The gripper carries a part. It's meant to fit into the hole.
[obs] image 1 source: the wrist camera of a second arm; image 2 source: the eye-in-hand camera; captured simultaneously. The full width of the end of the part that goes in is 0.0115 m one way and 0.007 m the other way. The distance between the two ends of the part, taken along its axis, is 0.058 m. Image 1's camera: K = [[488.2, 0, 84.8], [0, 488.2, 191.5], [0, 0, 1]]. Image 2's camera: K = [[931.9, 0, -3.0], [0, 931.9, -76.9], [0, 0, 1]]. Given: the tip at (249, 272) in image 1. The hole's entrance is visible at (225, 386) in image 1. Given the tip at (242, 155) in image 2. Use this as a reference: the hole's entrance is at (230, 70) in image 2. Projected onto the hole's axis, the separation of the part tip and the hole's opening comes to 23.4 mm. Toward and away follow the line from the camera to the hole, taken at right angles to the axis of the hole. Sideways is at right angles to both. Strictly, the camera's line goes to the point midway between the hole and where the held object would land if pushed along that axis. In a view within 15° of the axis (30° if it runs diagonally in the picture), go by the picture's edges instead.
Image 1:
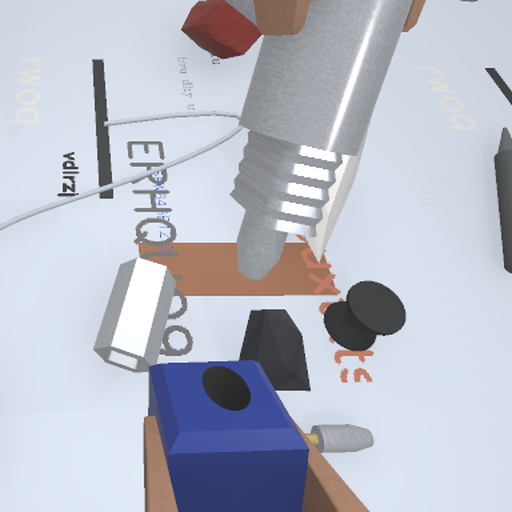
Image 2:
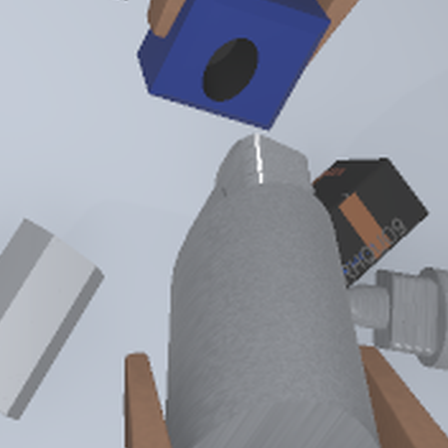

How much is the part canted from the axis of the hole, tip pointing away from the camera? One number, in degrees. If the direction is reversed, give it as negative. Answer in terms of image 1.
-5
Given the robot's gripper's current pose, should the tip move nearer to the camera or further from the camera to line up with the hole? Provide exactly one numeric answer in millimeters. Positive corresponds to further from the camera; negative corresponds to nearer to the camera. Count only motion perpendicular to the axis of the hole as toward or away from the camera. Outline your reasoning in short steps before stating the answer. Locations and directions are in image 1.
Image 1: tip at (249, 272), hole at (225, 386)
Image 2: tip at (242, 155), hole at (230, 70)
Let g be the gap along the axis, d the offset away from image 1's camera, and s the offset to the right in image 1
s ≈ 2.9 mm
In image 1 it looks 20.2 mm out along the axis: 0.8 g + 0.6 d - 0.01 s = 20.2
In image 2 it looks -3.6 mm across the axis (right is positive): -0.91 d - 0.41 s = -3.6
Solving: g = 23.3 mm, d = 2.6 mm
So: -2.6
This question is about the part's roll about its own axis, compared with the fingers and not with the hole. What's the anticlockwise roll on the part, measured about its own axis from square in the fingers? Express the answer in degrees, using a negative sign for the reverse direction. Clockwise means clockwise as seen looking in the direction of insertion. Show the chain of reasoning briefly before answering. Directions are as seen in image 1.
Across its tip, its midline runs from (239, 270) to (260, 274)
Square in the fingers, that would run from (241, 272) to (257, 272)
So it's rolled about 23° clockwise
So: -23
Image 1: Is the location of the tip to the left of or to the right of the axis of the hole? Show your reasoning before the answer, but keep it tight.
Tip at (249, 272), hole at (225, 386)
Gap along the axis ≈ 23.4 mm
Pushed straight in, it lands at (241, 381)
Its miss has a component of 15.8 px to the right
Scale that way ≈ 5.42 px/mm
Offset = 15.8 / 5.42 = 2.9 mm
So: Right
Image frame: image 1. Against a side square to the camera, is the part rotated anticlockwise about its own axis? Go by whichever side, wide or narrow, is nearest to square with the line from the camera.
Yes
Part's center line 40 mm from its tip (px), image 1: (320, 50)
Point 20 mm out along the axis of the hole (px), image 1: (231, 293)
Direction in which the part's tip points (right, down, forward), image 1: [-0.20, 0.94, 0.26]
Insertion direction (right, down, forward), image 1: [0.03, 0.96, 0.28]
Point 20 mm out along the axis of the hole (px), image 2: (262, 140)
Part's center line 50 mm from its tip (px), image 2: (262, 431)
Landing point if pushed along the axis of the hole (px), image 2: (207, 71)
